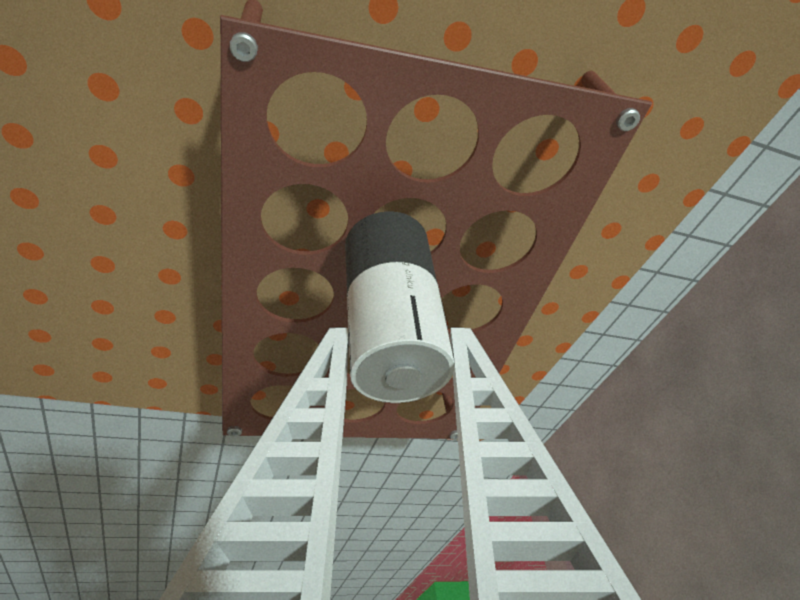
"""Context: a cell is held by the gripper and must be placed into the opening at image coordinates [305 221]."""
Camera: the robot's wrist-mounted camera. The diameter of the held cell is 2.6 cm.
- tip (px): (386, 244)
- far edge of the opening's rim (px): (309, 254)
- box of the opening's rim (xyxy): [260, 183, 348, 254]
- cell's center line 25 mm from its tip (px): (393, 301)
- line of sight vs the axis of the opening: 36°
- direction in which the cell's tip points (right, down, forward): [-0.10, -0.72, 0.69]
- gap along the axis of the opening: 8 mm
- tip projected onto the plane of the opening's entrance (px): (384, 229)

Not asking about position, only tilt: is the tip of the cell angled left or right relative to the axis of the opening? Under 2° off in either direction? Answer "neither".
neither

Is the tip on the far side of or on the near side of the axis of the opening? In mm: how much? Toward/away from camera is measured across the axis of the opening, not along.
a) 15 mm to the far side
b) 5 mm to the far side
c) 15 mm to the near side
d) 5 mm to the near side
b

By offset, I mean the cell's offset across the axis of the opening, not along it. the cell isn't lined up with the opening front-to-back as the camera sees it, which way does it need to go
forward, toward the camera

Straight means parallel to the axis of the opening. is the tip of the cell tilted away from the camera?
no

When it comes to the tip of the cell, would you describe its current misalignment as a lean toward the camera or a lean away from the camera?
Toward
